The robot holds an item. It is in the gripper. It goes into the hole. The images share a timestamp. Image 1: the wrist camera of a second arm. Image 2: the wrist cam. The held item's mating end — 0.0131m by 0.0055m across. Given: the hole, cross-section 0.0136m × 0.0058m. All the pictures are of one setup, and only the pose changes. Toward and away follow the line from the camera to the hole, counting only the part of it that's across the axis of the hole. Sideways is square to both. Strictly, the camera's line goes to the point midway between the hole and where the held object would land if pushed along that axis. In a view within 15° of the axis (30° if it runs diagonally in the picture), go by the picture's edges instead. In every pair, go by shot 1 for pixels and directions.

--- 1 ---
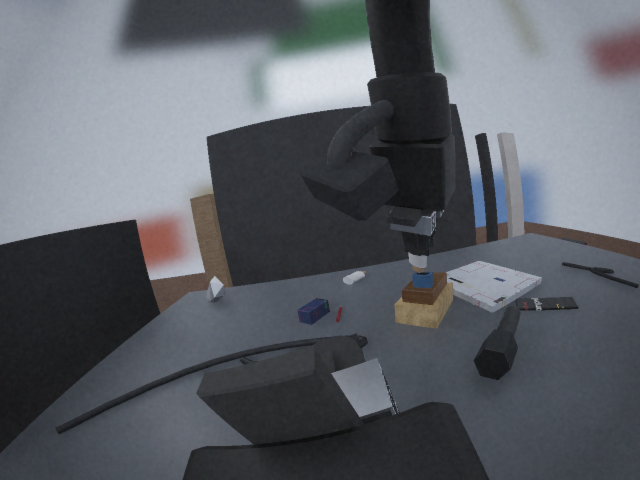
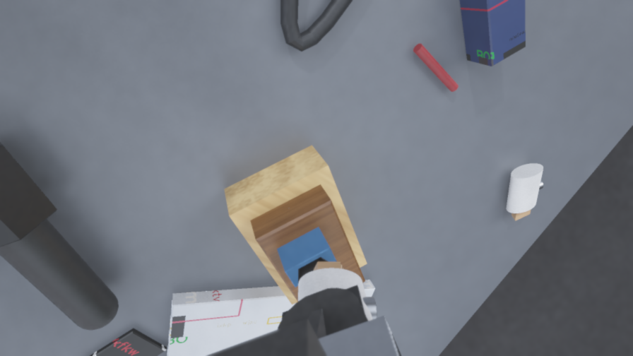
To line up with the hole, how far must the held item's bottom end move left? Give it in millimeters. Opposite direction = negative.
-5
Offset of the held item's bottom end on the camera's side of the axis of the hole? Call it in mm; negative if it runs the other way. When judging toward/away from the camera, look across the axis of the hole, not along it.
-2
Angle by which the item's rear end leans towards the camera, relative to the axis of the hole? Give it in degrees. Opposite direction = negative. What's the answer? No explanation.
+21
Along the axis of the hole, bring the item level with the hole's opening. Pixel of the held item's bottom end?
(417, 273)

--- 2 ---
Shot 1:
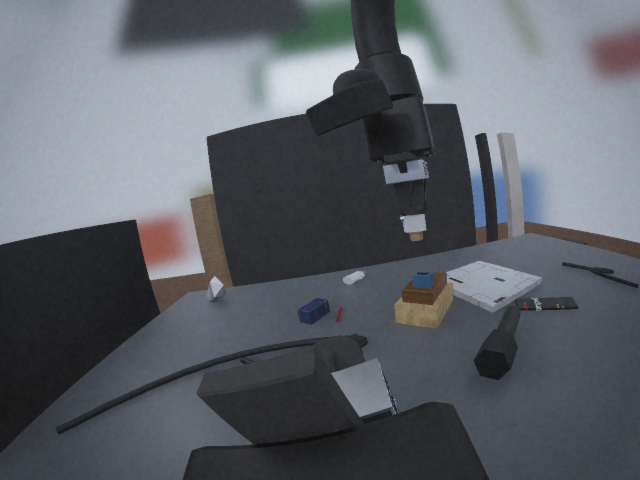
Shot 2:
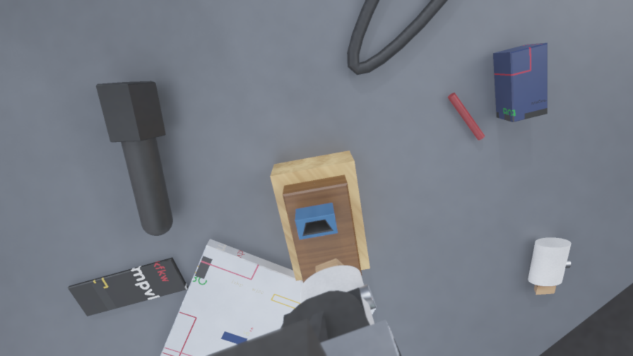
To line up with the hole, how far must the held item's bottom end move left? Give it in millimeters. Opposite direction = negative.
-4
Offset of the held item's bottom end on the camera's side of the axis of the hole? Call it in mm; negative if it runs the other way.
0
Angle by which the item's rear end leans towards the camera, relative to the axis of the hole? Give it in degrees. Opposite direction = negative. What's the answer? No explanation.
+1
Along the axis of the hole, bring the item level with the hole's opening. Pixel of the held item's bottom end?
(418, 273)

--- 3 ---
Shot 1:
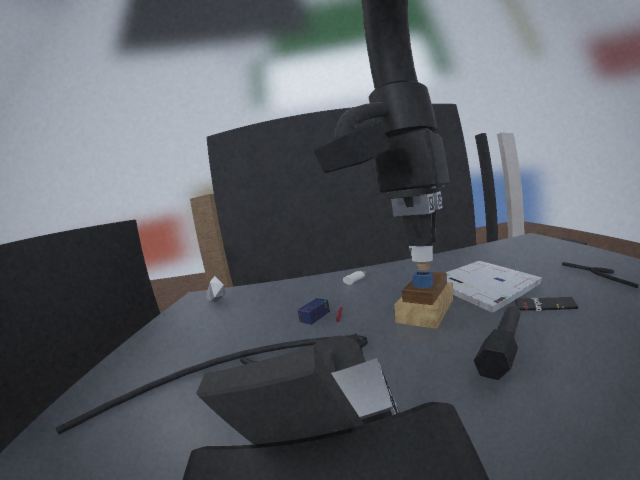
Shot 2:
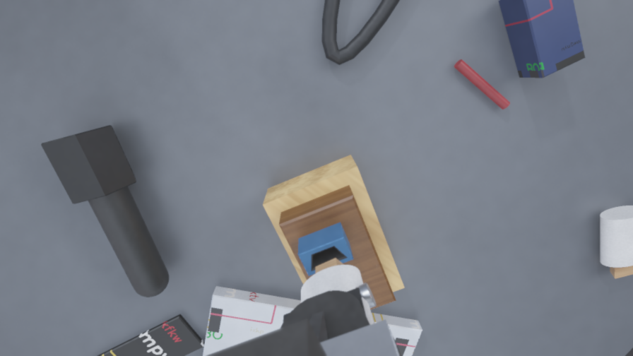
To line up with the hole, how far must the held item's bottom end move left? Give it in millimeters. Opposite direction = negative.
+1
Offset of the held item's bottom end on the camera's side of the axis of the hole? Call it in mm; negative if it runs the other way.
-2
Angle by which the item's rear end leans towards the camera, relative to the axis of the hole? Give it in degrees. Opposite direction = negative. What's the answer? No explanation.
0
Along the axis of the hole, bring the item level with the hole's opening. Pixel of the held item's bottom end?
(423, 272)

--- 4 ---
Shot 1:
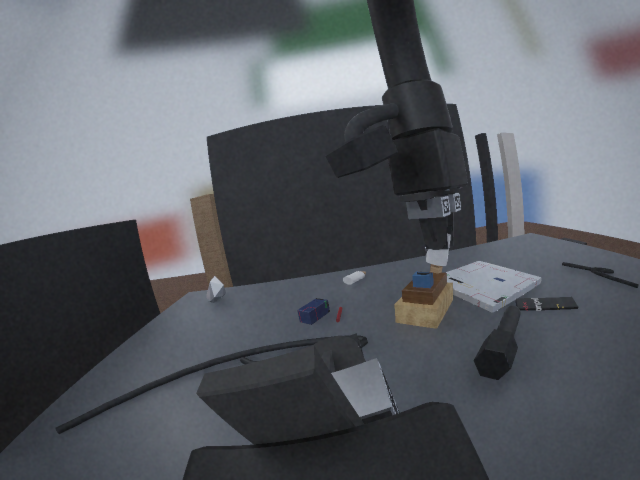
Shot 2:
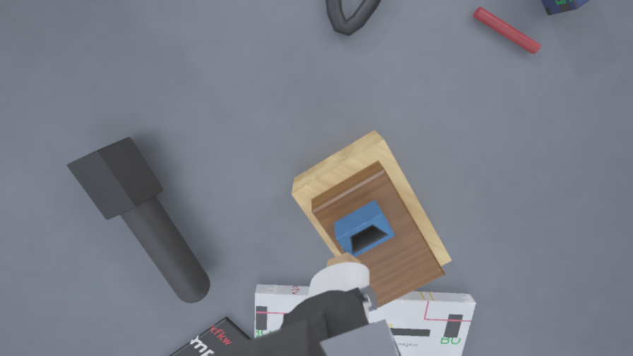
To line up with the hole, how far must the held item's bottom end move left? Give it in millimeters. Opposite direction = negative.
+13
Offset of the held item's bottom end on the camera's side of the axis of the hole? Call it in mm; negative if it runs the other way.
+1
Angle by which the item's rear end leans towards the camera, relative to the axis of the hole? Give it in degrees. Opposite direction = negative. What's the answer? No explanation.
+4
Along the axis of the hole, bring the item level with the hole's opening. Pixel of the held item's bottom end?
(434, 273)
